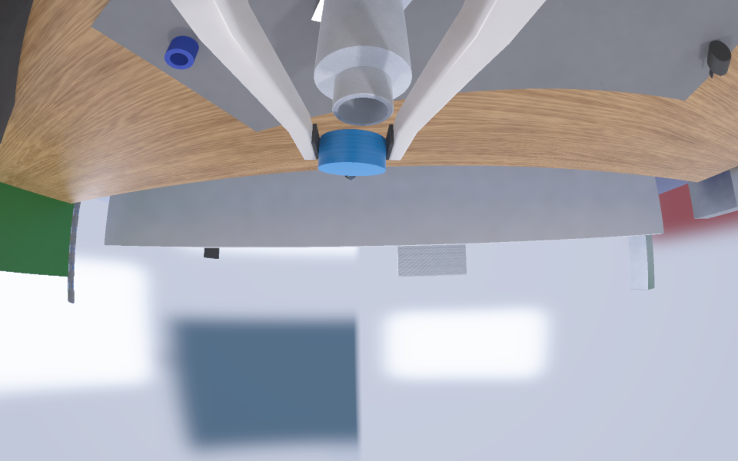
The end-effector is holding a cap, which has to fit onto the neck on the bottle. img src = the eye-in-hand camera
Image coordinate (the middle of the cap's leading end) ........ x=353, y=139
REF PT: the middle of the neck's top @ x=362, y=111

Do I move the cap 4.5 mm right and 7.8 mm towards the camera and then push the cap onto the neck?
Not yet. Tilt the cap's tail end 2° right and 9° towards the camera, pivoting on its leading end. Then make that move, and slide it straight on.
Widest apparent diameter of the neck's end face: 59 px
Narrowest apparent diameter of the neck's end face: 31 px
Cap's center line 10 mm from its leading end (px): x=352, y=160
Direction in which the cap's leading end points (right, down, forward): [0.03, -1.00, 0.00]
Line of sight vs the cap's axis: 72°
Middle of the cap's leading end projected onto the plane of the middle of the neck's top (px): x=353, y=120
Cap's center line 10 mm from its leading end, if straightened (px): x=352, y=159
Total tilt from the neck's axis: 9°
